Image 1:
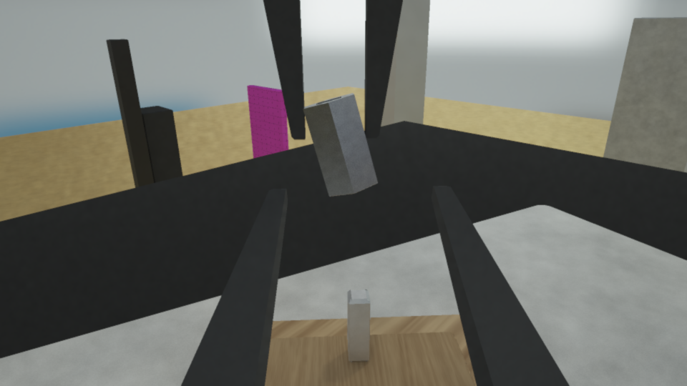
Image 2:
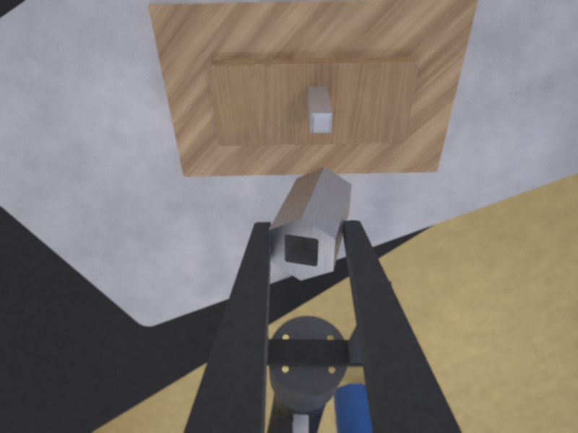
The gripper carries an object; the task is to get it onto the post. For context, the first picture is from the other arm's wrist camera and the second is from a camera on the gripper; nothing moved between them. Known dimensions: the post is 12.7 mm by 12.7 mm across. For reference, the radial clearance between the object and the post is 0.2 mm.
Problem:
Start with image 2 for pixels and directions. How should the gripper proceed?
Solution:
Tilt the object's back end 14° right and 9° farther from the camera, pivoting on its leading end. Move the object 3.9 mm right and 1.8 mm closer to the camera. Then guide it straight on.

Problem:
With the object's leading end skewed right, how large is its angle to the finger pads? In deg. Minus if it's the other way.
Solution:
15
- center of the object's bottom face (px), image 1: (352, 186)
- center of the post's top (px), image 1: (358, 294)
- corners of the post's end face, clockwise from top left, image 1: (349, 289), (366, 288), (368, 299), (350, 300)
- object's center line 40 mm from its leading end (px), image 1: (331, 111)
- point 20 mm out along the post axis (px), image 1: (358, 264)
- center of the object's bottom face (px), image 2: (323, 195)
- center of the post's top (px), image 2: (321, 124)
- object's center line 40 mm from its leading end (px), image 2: (304, 242)
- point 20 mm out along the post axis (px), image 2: (323, 141)
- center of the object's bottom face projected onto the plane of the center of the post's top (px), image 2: (315, 128)
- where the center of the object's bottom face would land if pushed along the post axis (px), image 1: (352, 296)
